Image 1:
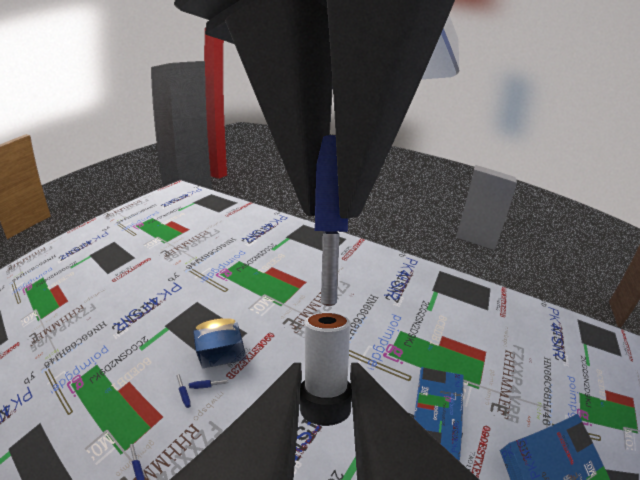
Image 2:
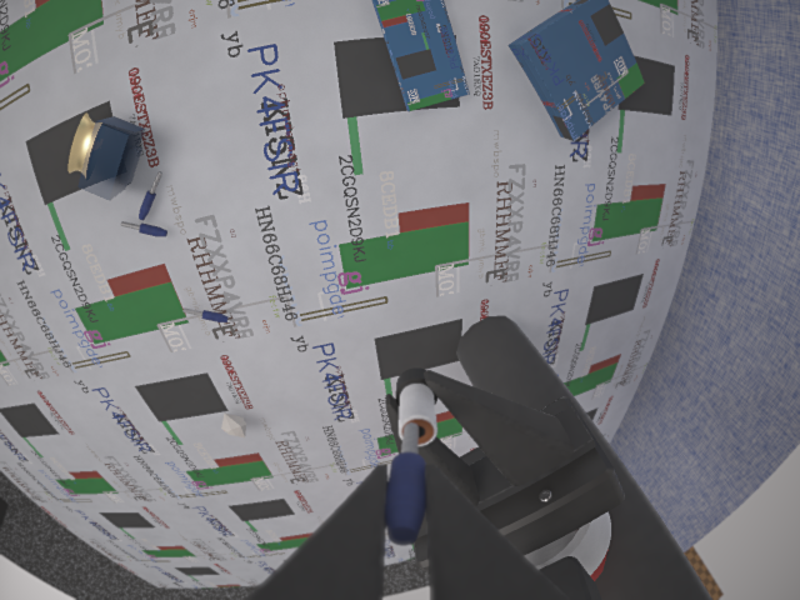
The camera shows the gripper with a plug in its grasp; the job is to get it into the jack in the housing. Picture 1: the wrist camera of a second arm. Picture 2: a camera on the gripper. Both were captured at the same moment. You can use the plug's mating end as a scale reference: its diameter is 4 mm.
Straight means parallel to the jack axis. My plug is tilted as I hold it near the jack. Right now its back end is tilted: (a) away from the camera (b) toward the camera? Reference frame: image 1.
a
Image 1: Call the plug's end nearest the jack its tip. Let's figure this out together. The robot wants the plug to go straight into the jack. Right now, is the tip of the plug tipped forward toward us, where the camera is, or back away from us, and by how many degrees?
Forward toward us, 5.5 degrees.
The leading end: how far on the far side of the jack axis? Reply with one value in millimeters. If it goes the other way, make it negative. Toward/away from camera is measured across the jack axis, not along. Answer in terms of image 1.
4
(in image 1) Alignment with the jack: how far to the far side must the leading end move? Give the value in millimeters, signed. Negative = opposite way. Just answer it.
-4
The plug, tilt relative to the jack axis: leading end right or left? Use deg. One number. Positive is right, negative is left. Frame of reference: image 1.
-0.9
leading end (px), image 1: (328, 304)
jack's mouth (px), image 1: (327, 320)
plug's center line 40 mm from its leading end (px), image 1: (333, 141)
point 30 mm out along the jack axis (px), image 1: (329, 191)
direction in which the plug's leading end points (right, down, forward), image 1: [-0.03, 1.00, 0.05]
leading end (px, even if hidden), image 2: (411, 428)
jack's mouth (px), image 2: (418, 431)
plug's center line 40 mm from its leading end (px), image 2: (402, 533)
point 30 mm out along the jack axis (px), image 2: (420, 509)
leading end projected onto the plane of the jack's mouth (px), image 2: (411, 422)
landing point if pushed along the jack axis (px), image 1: (328, 314)
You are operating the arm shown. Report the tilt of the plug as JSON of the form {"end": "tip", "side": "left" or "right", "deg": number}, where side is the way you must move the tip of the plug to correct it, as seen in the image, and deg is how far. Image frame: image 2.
{"end": "tip", "side": "left", "deg": 2.2}
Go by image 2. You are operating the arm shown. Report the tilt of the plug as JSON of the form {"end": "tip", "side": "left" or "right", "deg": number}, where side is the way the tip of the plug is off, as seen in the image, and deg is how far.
{"end": "tip", "side": "right", "deg": 2.2}
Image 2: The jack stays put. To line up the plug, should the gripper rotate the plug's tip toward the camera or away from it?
Rotate the tip 5.2° toward the camera.
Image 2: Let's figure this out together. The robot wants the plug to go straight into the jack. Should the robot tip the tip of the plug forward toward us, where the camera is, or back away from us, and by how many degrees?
Forward toward us, 5.2 degrees.
